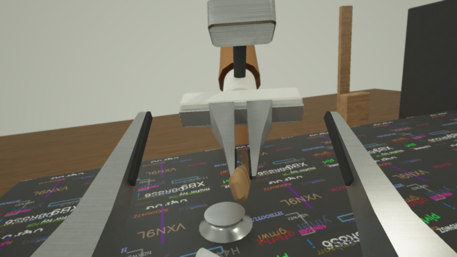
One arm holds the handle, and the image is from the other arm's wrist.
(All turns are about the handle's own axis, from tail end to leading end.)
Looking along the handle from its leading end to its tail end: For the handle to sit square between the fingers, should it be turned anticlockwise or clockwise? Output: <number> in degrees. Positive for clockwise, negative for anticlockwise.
17
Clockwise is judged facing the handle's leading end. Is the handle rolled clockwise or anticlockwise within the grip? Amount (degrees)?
Anticlockwise, 17°
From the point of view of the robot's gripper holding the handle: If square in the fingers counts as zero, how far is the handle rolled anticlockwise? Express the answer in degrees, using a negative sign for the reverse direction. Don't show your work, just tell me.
-17
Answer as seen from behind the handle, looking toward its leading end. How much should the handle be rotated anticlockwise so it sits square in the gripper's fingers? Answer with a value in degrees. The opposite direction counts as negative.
17
